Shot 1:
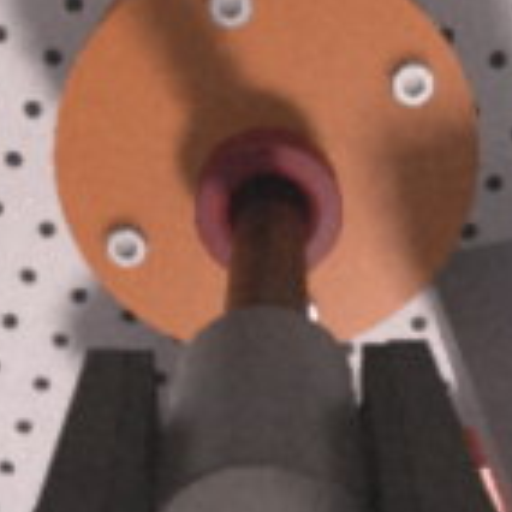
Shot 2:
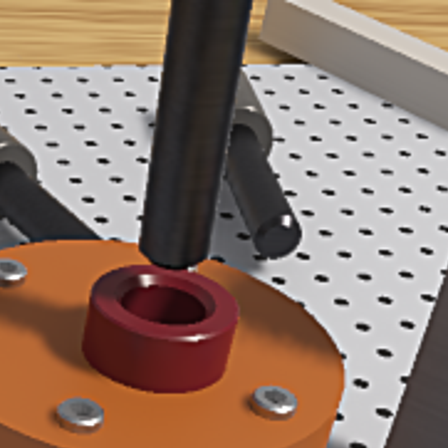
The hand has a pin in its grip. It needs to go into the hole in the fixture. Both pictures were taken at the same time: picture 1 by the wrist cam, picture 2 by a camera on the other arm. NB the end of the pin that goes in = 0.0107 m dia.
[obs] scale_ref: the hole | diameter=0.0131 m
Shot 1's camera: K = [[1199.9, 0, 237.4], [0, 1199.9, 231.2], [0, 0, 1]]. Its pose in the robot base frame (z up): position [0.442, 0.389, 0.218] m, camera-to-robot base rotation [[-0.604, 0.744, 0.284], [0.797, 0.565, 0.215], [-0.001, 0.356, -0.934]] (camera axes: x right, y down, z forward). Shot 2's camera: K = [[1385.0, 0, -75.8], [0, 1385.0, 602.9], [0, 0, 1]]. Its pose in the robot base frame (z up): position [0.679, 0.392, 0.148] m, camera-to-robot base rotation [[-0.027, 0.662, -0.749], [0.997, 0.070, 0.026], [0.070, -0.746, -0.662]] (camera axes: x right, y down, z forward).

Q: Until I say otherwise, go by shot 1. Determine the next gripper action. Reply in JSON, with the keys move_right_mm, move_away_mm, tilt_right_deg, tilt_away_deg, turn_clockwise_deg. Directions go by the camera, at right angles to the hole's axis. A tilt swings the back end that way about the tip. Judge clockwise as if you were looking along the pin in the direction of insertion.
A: {"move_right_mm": 0.1, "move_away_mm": 0.2, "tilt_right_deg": 2, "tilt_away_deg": 2, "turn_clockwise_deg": 0}
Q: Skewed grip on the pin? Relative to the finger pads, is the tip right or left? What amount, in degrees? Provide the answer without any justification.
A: Right, 2 degrees
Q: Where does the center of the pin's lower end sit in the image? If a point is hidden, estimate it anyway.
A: (269, 230)
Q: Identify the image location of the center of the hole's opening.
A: (269, 215)
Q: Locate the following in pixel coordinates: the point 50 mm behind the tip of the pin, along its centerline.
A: (264, 380)
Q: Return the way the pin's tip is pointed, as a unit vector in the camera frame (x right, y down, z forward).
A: [0.04, -0.33, 0.94]
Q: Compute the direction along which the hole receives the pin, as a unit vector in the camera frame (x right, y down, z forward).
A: [0.00, -0.36, 0.93]
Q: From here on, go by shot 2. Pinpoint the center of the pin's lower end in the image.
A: (172, 258)
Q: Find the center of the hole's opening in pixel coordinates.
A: (165, 299)
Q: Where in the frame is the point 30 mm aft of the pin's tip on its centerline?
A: (203, 55)
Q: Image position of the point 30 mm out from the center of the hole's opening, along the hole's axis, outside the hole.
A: (205, 105)
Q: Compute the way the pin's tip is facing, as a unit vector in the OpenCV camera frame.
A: [-0.02, 0.75, 0.66]
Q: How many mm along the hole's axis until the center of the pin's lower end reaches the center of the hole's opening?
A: 6.8 mm
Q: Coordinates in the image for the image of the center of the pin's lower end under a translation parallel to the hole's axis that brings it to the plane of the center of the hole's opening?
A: (164, 298)
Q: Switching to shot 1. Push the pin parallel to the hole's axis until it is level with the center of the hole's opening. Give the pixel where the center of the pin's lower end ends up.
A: (268, 214)
